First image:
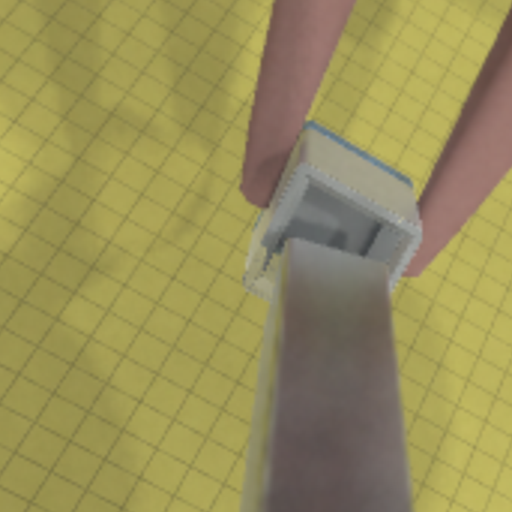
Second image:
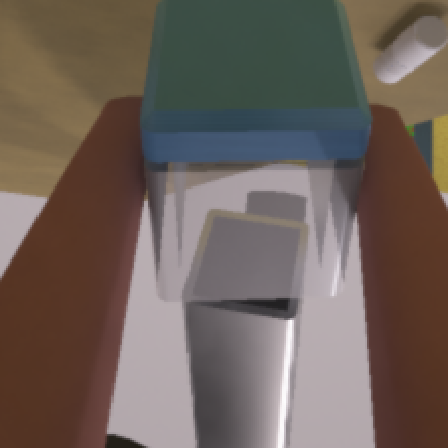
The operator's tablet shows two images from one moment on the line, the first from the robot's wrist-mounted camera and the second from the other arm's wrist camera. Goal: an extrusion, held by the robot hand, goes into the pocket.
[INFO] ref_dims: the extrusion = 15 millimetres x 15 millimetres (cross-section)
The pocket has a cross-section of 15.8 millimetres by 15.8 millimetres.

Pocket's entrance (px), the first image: (331, 259)
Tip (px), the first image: (325, 300)
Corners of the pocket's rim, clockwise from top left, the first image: (308, 185), (403, 239), (351, 328), (261, 280)
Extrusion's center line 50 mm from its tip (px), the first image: (321, 489)
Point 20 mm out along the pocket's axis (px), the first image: (329, 311)
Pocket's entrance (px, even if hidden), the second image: (249, 220)
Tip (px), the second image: (248, 260)
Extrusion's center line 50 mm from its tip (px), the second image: (247, 426)
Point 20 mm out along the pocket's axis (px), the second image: (246, 311)
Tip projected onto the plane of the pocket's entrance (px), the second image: (250, 207)
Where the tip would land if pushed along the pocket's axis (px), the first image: (326, 272)

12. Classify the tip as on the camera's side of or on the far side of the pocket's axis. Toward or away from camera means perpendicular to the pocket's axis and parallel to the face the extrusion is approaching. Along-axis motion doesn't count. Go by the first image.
Far side

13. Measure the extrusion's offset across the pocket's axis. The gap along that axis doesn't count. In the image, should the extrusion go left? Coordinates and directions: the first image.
No

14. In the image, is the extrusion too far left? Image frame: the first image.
Yes

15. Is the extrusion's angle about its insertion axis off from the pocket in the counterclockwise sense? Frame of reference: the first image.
Yes.

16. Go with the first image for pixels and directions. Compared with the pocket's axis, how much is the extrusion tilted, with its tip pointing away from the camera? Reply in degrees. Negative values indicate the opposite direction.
-1
